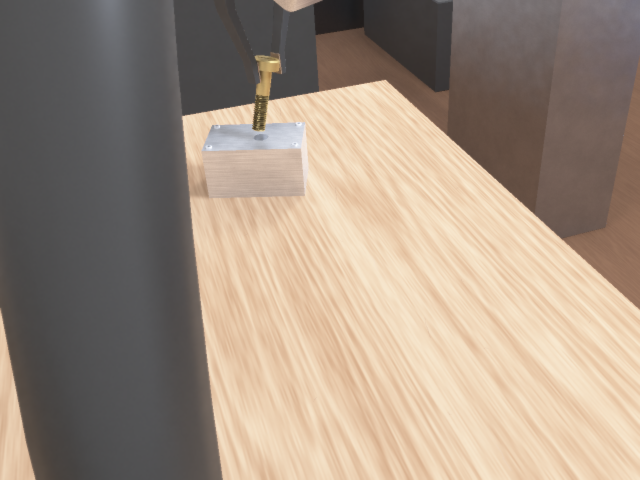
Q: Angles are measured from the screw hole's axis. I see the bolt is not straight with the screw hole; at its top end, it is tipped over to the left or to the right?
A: It is tipped to the right.

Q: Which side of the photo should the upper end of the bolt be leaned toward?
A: The left.

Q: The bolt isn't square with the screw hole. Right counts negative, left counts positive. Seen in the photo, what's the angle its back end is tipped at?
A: -13°

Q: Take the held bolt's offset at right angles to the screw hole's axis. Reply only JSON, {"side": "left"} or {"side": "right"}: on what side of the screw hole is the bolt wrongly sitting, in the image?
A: {"side": "left"}

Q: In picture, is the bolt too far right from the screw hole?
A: No

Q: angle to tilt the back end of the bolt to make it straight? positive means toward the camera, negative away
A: +8°
